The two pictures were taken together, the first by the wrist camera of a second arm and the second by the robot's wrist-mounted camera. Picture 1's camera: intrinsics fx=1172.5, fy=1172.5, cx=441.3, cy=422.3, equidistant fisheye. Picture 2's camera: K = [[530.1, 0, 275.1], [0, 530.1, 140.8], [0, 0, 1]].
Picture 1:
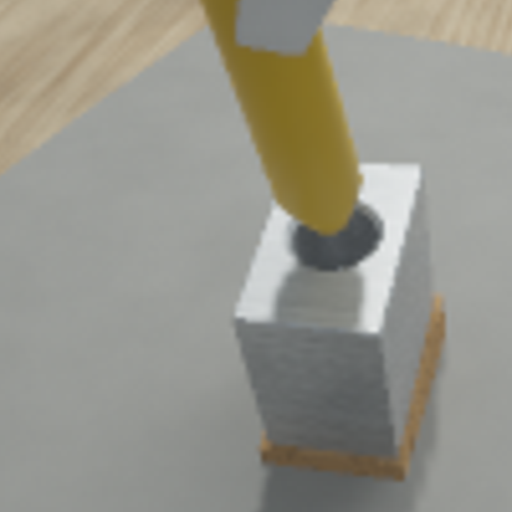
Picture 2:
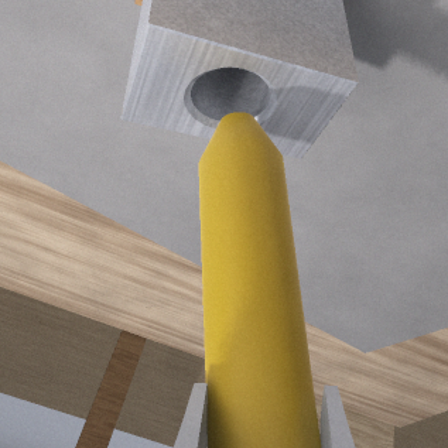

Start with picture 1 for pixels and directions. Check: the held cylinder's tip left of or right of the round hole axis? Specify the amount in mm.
Left, 1 mm
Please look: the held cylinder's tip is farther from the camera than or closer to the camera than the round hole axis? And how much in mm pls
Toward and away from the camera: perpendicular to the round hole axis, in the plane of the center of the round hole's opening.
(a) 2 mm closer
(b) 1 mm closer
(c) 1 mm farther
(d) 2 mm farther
a
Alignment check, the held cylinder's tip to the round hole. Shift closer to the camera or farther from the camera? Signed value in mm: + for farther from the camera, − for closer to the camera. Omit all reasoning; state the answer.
2
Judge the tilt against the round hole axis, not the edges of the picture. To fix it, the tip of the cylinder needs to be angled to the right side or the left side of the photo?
It needs to be angled to the left side.
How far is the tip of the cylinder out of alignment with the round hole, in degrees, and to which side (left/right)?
6 degrees, right
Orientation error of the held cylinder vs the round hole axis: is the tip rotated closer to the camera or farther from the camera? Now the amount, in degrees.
Farther, 4 deg
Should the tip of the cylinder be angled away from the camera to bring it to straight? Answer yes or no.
no
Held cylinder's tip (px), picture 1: (329, 219)
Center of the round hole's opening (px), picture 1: (333, 233)
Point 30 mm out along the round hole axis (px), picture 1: (321, 157)
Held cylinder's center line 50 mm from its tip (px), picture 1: (288, 95)
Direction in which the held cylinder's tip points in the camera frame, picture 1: [0.13, 0.48, 0.87]
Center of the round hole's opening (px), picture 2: (230, 101)
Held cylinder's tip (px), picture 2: (237, 122)
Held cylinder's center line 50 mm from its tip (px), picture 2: (251, 283)
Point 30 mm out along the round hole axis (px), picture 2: (229, 180)
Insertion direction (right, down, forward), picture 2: [-0.04, -0.78, 0.62]
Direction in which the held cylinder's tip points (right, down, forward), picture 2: [-0.11, -0.84, 0.53]
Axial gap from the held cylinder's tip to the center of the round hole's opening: 8 mm
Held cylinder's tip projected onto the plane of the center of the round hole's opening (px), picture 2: (237, 102)
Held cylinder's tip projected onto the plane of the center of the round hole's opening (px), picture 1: (333, 239)
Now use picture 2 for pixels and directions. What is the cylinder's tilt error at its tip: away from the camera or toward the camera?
The tip is off by 6° toward the camera.
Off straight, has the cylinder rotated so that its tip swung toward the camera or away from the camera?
Toward the camera
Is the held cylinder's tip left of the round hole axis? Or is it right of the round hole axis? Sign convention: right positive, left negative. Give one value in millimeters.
2
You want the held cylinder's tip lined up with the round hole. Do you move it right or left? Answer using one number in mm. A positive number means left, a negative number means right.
2
